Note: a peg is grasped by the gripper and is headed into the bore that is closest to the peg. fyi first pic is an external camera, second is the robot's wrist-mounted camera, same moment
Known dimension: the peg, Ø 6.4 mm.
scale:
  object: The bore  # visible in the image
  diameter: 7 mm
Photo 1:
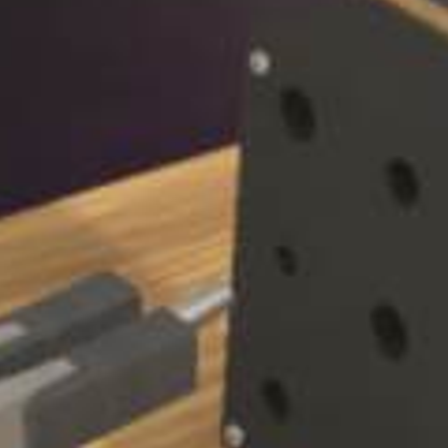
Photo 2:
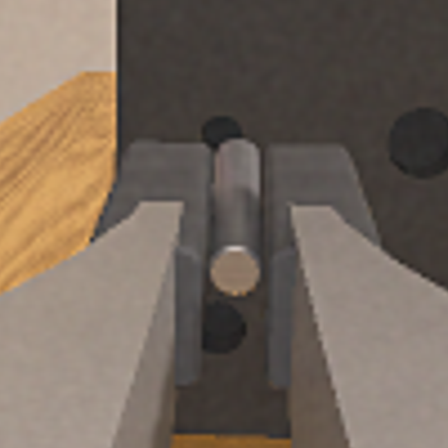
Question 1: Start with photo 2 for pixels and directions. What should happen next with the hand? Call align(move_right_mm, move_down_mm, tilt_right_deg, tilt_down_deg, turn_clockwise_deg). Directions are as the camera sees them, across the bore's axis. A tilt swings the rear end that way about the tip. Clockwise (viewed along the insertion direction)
align(-3.5, -0.2, -2, -11, 0)
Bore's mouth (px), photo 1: (285,260)
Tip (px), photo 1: (225,292)
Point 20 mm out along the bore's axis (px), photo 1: (206,287)
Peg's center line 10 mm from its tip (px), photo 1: (186,315)
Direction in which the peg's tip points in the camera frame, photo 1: [0.73, -0.35, 0.58]
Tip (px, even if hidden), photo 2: (237,158)
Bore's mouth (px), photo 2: (221,136)
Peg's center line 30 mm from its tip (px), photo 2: (235,250)
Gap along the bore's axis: 17.7 mm
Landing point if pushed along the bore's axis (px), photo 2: (242,138)
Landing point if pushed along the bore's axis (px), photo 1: (295,268)
